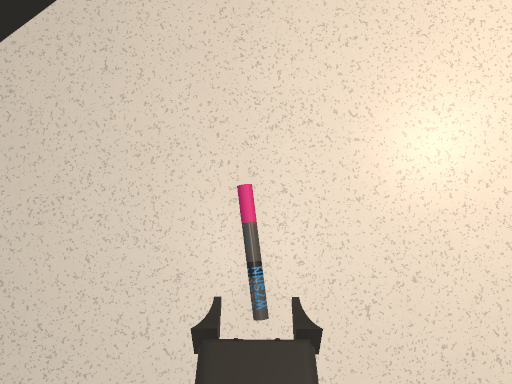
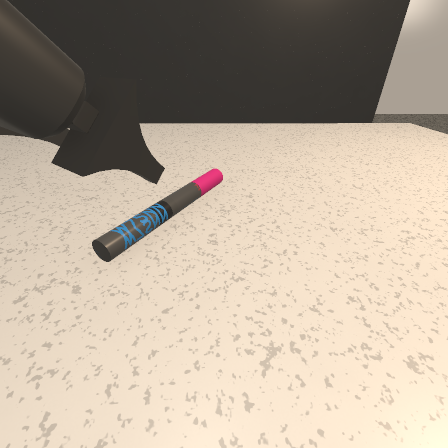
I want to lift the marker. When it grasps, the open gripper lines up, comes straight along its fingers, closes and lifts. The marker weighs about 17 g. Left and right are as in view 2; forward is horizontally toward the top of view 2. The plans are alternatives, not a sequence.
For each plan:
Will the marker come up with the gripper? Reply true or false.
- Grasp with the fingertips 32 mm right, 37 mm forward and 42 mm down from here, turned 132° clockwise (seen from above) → false
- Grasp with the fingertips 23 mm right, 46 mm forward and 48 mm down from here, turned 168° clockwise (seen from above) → true
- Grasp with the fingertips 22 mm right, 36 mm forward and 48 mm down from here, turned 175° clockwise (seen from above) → true
